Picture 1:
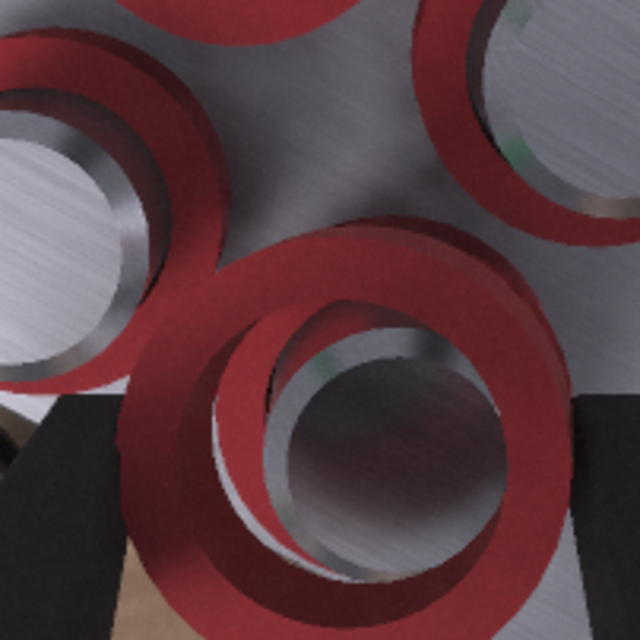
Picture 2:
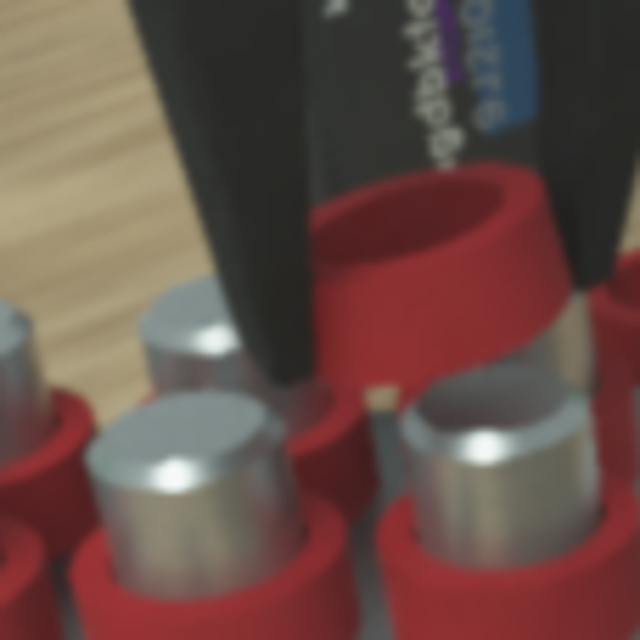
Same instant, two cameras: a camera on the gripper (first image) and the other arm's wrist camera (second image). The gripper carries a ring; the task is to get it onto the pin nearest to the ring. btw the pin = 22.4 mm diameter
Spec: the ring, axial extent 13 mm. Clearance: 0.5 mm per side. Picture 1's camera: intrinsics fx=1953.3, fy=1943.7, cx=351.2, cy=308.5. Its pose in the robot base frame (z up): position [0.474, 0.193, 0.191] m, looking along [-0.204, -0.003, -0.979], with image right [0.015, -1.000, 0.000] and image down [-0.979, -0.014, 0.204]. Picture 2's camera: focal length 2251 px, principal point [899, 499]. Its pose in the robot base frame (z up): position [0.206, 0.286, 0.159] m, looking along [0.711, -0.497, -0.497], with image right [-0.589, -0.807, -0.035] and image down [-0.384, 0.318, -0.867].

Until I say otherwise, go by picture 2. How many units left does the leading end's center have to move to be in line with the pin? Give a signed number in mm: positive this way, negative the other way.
-4.9
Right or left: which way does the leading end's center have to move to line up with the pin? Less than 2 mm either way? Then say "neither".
right
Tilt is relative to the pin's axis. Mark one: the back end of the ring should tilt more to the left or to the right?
right
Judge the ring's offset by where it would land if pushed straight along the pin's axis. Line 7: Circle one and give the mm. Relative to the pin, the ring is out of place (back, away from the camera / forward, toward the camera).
Back, away from the camera, 3.5 mm
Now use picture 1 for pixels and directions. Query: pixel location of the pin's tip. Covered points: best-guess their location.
[398, 465]
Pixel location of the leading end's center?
[362, 433]
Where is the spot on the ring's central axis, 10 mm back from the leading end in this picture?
[345, 457]
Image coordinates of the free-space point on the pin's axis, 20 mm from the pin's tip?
[405, 544]
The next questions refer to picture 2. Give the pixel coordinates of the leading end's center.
[440, 324]
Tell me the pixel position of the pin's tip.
[493, 399]
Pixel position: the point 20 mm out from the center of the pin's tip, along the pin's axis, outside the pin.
[471, 243]
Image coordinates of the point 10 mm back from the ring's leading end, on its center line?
[414, 247]
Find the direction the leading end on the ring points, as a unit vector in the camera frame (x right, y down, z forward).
[0.19, 0.85, 0.48]
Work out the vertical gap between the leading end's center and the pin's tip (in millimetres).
8.9 mm
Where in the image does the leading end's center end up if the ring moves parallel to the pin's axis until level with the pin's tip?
[450, 391]
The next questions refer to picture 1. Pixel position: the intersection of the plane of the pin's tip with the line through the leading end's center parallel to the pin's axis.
[361, 404]
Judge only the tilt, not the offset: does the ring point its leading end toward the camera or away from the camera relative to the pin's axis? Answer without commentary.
away
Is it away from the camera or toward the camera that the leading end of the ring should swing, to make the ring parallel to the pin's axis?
toward
